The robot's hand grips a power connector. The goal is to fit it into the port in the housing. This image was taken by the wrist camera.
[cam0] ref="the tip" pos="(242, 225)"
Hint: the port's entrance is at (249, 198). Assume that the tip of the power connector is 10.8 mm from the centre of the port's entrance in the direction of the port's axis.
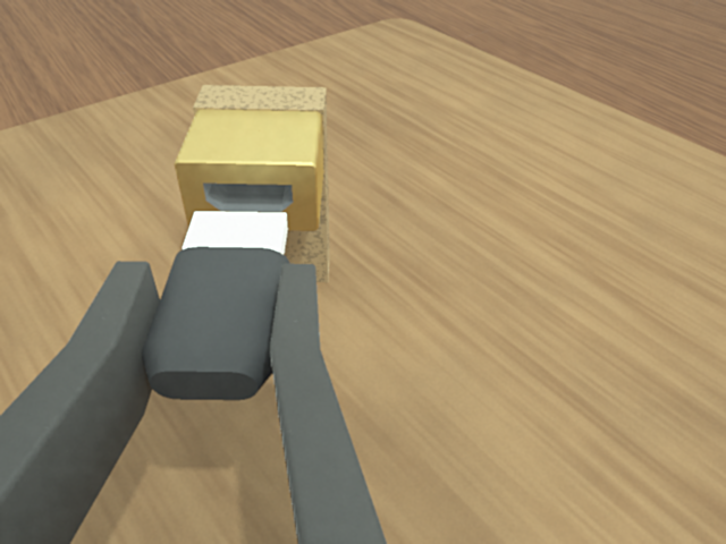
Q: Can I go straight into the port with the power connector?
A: Yes. It's lined up and straight, so slide it straight in.
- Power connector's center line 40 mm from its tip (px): (210, 358)
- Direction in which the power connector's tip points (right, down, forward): [0.00, -0.68, 0.74]
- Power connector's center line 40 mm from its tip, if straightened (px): (210, 358)
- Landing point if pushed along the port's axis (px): (249, 198)
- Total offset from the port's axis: 0 mm
